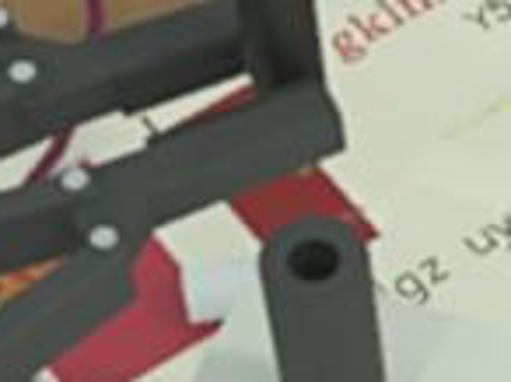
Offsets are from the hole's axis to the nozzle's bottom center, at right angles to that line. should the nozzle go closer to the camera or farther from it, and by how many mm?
farther from the camera, 3.2 mm

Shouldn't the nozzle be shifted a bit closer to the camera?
No
